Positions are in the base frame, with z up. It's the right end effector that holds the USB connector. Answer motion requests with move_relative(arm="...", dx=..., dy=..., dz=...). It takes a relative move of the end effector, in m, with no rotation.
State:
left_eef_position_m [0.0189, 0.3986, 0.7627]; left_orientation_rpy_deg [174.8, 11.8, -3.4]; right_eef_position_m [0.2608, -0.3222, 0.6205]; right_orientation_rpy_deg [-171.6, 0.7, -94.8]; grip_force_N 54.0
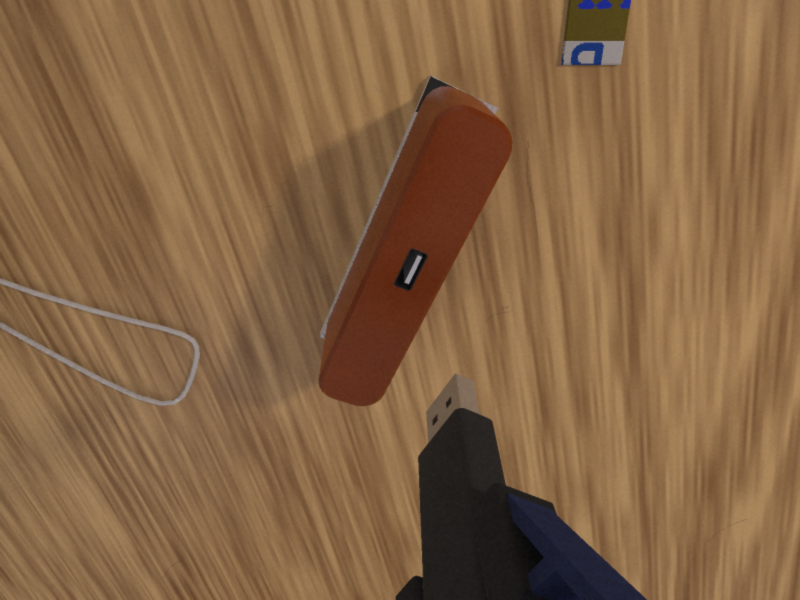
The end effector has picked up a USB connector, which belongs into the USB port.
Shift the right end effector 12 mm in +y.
move_relative(arm="right", dx=0.0000, dy=0.0120, dz=0.0000)
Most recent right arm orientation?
[-171.6, 0.7, -94.8]
